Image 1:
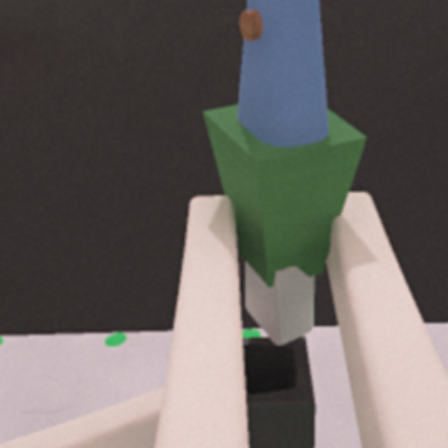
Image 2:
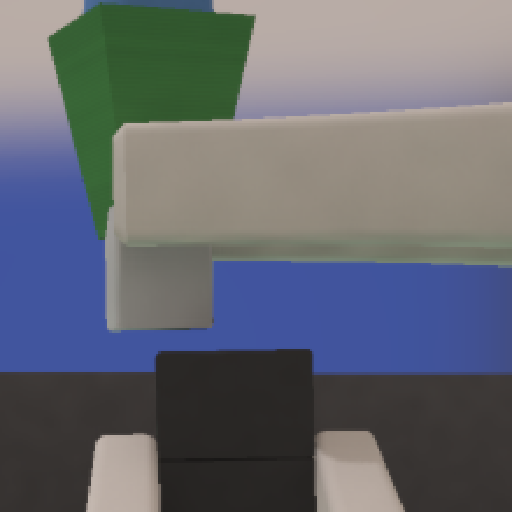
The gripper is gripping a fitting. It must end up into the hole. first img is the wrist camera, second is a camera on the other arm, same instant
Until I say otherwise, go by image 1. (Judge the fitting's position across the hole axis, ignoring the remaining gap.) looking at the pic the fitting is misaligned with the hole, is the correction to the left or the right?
to the left
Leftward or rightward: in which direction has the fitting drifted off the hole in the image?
Rightward
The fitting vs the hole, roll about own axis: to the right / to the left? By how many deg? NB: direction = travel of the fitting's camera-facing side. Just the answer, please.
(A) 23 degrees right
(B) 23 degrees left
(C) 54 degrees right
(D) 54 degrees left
A
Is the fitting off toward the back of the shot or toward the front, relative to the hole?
Toward the back
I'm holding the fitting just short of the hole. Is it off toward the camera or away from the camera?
It's off away from the camera.
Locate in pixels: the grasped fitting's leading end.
[280, 321]
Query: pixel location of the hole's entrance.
[270, 367]
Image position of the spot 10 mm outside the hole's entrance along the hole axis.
[270, 313]
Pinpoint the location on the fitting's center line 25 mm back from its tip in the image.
[281, 182]
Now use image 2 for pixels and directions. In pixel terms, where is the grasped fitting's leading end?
[154, 329]
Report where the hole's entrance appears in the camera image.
[230, 351]
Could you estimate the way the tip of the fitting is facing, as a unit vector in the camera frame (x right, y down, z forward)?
[0.02, 1.00, -0.02]
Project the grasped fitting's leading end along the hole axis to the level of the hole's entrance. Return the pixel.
[155, 353]
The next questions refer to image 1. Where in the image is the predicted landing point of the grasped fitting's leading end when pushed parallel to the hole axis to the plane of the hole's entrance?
[280, 335]
